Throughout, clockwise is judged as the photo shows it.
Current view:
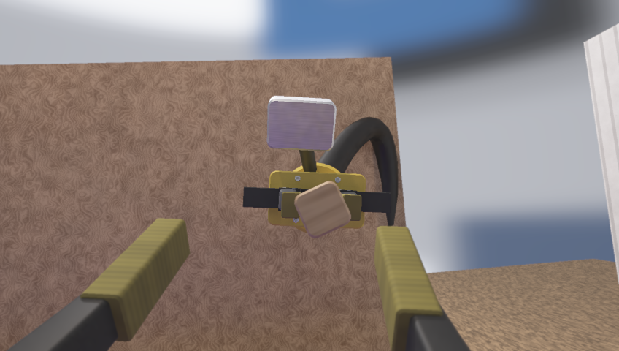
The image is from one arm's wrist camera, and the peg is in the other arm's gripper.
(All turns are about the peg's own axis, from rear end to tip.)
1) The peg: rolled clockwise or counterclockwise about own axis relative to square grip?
Counterclockwise
